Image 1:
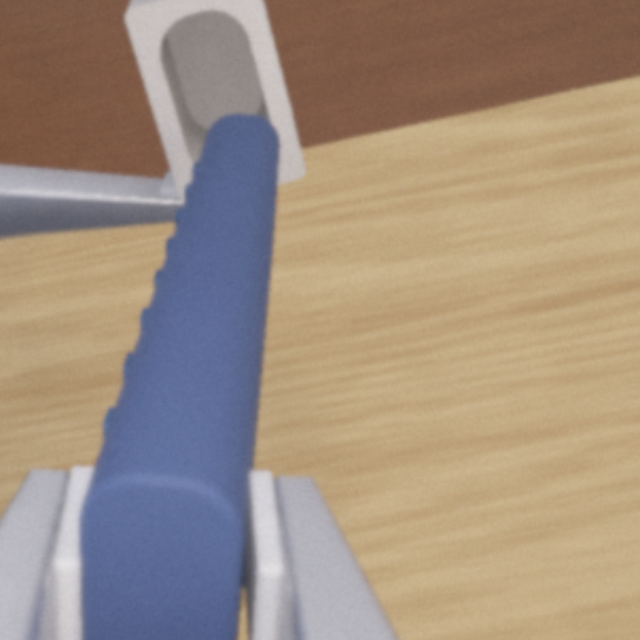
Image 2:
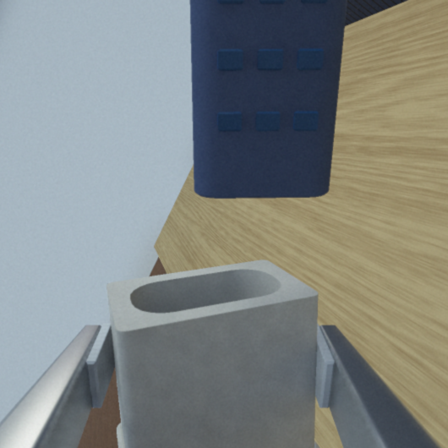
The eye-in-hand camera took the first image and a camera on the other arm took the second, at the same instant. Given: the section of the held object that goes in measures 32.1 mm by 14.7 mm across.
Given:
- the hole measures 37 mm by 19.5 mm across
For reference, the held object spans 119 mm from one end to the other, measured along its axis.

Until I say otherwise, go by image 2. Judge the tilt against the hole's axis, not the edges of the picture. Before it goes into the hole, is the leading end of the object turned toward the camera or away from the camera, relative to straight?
away
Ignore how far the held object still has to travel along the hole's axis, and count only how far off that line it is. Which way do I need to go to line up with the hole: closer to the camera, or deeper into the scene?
Closer to the camera.
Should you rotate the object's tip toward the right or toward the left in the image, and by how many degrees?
Toward the right, 2°
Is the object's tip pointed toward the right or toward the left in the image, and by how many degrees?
Toward the left, 2°
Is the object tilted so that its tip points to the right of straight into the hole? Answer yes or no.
no
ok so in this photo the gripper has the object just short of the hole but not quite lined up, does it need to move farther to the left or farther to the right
farther to the left
